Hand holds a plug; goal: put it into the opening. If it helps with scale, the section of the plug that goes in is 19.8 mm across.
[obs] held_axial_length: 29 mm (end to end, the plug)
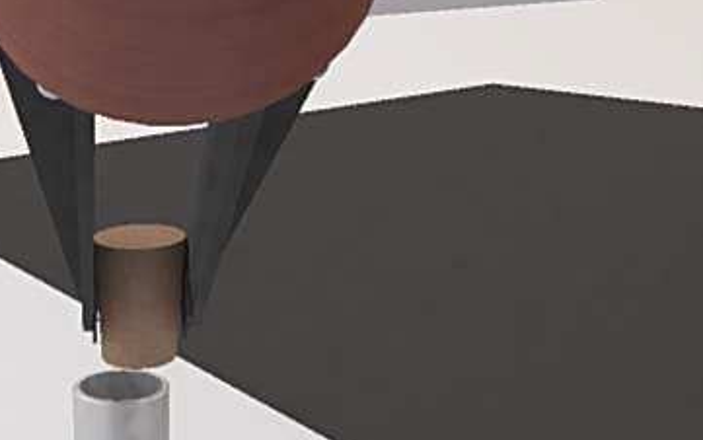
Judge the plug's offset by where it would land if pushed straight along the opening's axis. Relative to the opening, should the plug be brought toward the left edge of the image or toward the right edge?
It should be brought toward the left edge.

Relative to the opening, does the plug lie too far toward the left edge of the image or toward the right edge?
It lies too far toward the right edge.
